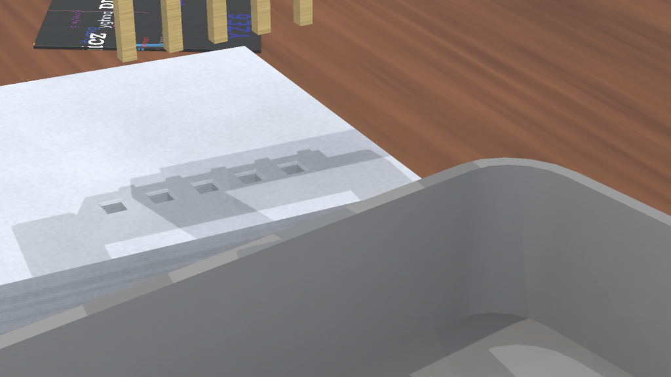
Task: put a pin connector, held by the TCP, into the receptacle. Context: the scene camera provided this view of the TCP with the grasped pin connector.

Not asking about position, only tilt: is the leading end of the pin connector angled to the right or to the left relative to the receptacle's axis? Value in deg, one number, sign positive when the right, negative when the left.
2.5
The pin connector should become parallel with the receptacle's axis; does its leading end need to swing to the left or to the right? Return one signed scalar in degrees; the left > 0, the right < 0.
2.5
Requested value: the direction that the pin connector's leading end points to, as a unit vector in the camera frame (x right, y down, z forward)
[0.00, 0.89, 0.46]
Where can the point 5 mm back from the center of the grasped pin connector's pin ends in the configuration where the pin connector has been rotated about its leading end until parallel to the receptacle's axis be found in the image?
(218, 11)
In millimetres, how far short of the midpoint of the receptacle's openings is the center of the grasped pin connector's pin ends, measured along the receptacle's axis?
20.8 mm
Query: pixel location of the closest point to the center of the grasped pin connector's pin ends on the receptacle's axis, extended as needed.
(206, 68)
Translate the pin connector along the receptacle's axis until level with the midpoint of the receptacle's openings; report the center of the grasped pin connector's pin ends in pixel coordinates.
(218, 153)
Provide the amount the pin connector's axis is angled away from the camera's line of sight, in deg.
68.8
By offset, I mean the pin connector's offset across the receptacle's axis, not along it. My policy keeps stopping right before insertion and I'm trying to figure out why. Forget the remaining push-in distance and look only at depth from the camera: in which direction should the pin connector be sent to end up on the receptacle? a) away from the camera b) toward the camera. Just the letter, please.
b
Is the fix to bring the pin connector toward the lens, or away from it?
Toward the lens, 12.3 mm.
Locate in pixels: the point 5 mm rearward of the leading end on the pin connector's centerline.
(216, 11)
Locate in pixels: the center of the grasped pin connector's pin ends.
(218, 40)
